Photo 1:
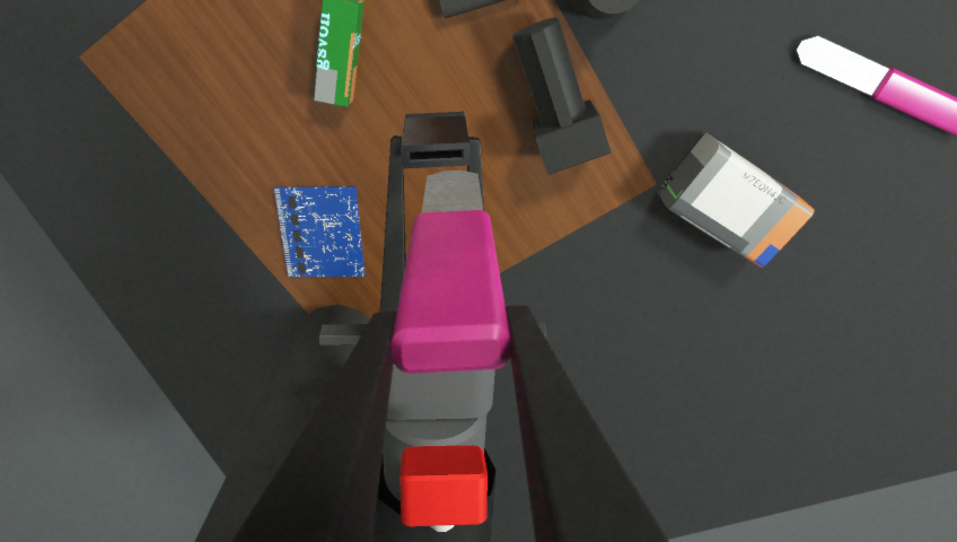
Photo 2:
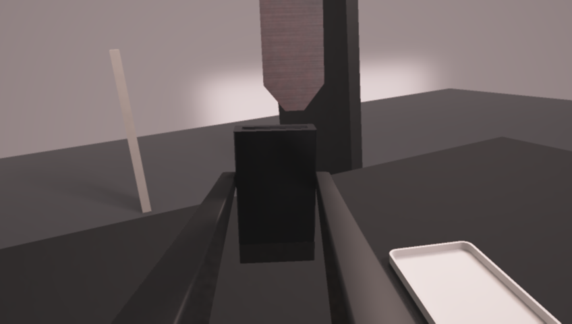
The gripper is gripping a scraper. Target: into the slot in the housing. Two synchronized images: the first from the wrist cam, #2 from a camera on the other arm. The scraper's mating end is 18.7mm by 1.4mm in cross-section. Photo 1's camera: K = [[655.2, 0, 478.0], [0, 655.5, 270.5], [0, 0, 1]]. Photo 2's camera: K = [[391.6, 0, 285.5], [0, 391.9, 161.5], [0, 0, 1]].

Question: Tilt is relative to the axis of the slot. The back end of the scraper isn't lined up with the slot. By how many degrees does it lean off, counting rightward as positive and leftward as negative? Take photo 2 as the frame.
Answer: -1.7°

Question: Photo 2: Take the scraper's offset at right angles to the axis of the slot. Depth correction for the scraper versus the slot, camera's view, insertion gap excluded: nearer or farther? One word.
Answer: farther

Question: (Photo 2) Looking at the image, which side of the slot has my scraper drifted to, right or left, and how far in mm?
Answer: Right, 6.4 mm

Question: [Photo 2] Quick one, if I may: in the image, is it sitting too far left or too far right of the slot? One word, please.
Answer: right

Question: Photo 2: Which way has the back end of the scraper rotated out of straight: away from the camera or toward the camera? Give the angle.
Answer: Away from the camera, 5.5°

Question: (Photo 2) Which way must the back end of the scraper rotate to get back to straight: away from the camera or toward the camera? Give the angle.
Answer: Toward the camera, 5.5°

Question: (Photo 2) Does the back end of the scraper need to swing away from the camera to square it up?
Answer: No
